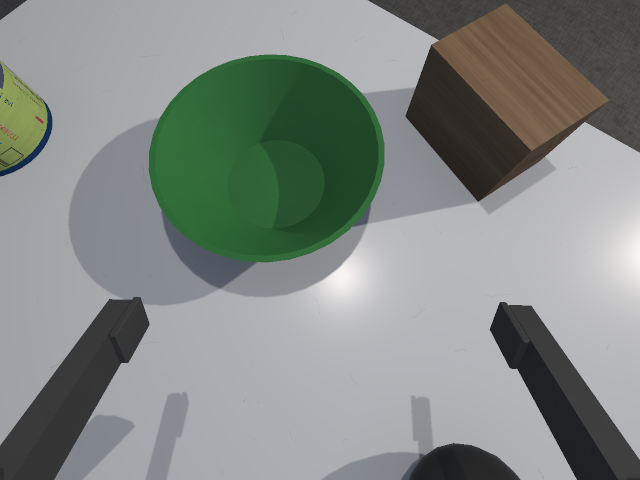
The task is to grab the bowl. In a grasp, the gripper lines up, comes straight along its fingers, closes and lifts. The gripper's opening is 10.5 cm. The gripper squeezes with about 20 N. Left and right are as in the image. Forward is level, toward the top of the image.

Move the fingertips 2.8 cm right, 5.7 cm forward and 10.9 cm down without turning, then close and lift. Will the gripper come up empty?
Yes.

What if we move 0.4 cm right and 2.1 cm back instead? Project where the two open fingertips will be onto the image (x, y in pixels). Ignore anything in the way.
[147, 385] and [517, 391]

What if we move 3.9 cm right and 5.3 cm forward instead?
[282, 156] and [585, 160]
